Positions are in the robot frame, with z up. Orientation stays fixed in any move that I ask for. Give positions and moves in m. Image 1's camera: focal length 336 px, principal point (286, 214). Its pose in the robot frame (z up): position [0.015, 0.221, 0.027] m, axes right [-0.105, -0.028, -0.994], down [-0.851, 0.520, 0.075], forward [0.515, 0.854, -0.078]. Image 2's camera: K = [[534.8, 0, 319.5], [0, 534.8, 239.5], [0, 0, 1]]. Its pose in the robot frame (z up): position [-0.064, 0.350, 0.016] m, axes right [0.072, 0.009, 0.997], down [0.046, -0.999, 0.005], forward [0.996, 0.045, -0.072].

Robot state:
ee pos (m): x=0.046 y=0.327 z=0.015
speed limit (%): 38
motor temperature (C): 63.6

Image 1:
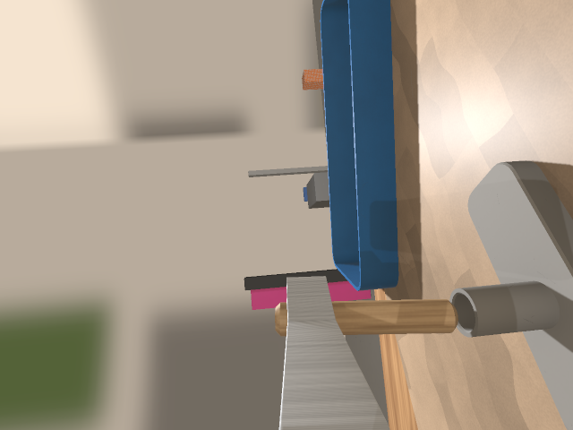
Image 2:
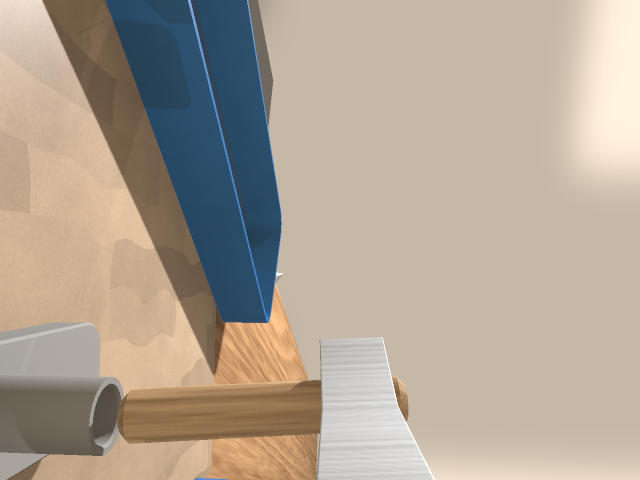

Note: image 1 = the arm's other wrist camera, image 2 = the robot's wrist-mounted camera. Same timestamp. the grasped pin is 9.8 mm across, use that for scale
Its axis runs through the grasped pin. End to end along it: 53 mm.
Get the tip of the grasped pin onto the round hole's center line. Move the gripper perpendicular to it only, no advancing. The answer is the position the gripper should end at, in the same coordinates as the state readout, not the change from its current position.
x=0.047 y=0.327 z=0.015

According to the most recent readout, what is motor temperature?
63.6 C
